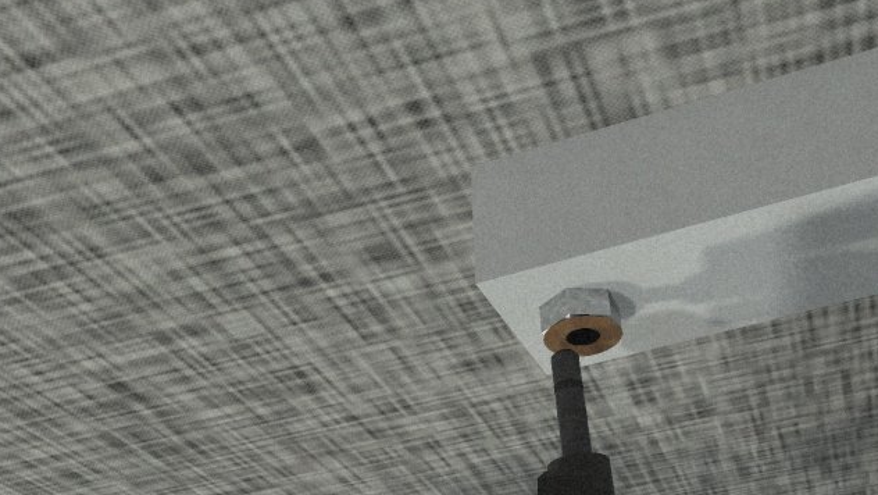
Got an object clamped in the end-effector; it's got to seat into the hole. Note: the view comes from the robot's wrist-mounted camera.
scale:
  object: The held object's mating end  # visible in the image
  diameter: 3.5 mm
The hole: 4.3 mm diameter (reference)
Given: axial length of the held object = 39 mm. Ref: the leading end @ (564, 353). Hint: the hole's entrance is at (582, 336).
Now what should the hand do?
Tilt the object's back end 4.3° to the near side, pivoting on its leading end. Move the object 2.5 mm right. Then guide it straight in.

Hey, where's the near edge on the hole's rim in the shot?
(582, 327)

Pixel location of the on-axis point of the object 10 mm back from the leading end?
(574, 430)

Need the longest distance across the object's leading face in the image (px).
20 px

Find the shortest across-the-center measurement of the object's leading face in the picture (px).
8 px

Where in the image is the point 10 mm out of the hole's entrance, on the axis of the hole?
(591, 410)

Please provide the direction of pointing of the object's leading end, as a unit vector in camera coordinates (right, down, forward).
[-0.12, -0.82, 0.56]

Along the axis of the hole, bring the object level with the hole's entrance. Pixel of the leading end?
(562, 339)

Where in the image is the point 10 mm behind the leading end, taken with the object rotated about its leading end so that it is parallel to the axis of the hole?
(571, 428)
